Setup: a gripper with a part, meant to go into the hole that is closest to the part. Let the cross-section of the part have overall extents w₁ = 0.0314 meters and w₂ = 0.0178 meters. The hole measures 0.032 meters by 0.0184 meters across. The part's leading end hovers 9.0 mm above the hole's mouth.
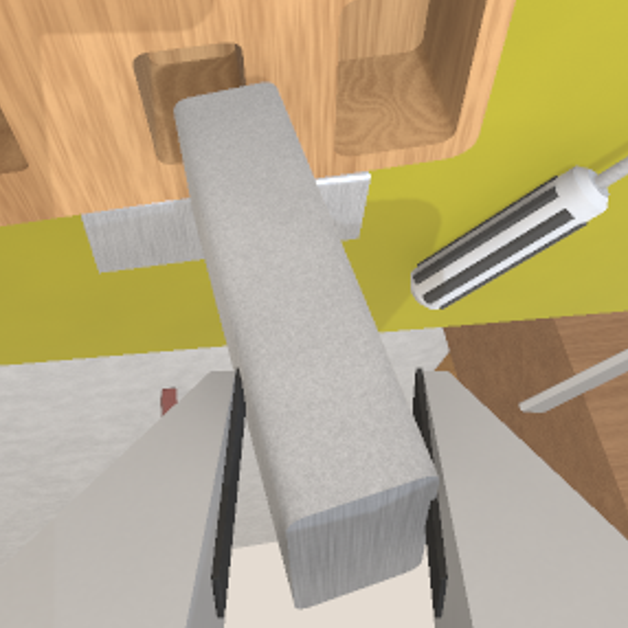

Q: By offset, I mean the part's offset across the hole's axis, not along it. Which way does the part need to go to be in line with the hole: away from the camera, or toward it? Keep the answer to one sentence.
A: It needs to go toward the camera.
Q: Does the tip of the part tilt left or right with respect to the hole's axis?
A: Left
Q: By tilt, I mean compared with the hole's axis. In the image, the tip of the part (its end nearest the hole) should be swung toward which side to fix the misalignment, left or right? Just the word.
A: right
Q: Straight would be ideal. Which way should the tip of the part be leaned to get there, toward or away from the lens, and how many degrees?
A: Toward the lens, 8°
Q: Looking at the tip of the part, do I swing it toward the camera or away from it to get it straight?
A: Toward
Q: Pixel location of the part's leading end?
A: (233, 155)
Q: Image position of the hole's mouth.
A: (197, 108)
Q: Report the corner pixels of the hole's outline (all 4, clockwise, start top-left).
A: (129, 54), (241, 40), (252, 152), (159, 166)
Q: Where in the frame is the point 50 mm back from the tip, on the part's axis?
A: (315, 406)
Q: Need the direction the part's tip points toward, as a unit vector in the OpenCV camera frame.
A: [-0.30, -0.67, 0.68]
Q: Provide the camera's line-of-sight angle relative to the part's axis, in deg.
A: 46°
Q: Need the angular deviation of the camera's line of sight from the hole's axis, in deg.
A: 50°
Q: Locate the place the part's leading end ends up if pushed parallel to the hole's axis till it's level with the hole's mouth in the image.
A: (227, 117)
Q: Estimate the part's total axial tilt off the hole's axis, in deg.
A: 11°
